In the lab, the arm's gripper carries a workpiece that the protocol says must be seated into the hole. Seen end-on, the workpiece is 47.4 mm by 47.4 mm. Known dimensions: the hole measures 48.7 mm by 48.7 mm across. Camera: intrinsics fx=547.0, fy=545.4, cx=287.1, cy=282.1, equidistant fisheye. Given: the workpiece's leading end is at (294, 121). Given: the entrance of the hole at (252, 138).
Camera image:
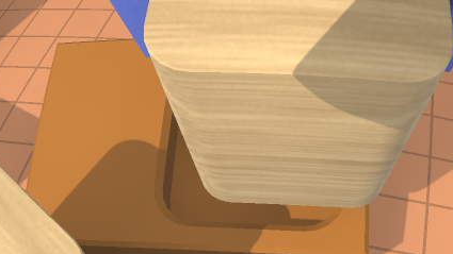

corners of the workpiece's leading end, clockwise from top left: (214, 45), (381, 53), (383, 210), (197, 201)
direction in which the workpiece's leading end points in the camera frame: [-0.01, 0.16, 0.99]
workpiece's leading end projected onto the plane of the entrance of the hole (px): (294, 133)
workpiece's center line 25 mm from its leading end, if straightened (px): (296, 73)
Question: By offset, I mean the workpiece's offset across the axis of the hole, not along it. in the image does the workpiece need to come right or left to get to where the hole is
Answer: left
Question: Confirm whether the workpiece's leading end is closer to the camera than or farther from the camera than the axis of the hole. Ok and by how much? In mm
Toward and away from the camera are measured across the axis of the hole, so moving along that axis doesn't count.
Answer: 1.0 mm farther
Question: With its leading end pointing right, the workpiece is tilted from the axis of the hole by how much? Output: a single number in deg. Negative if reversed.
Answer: 0.0
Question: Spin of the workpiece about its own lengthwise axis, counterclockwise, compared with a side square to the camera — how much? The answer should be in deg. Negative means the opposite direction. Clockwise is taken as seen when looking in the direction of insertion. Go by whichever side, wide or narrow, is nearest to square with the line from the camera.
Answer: 0.0
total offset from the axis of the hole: 11.6 mm
